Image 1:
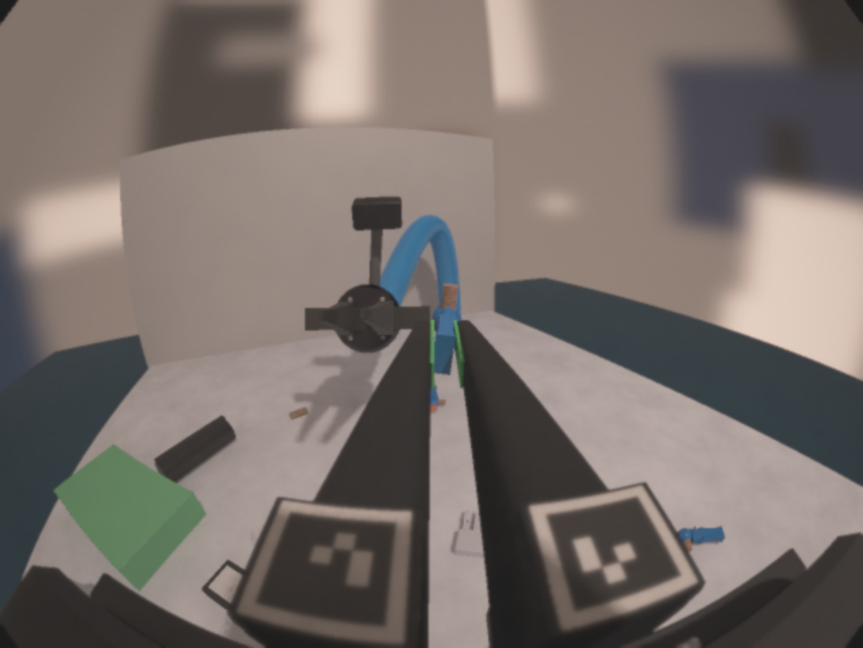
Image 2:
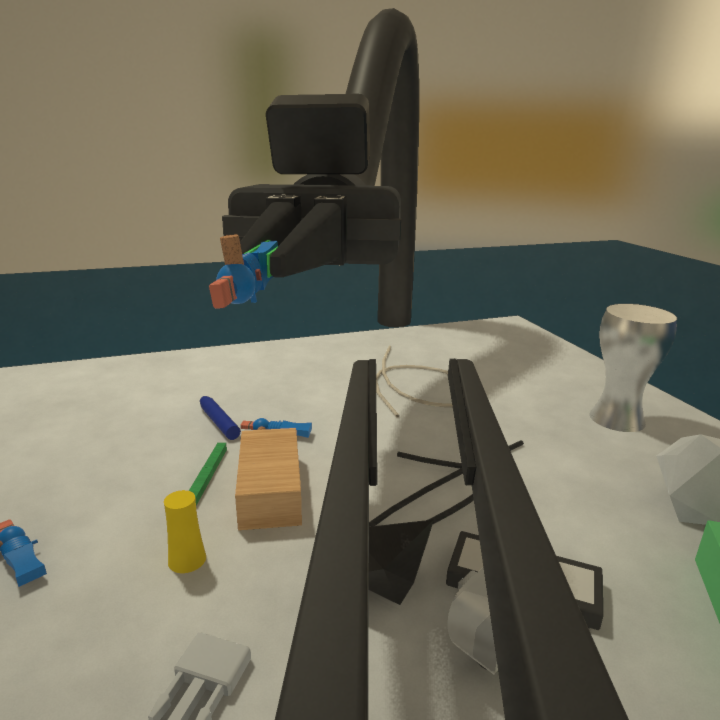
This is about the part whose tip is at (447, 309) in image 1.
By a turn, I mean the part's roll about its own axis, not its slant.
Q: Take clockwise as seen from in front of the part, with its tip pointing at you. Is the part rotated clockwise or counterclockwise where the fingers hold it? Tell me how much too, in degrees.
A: counterclockwise, 7°

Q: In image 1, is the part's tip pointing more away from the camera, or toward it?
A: away
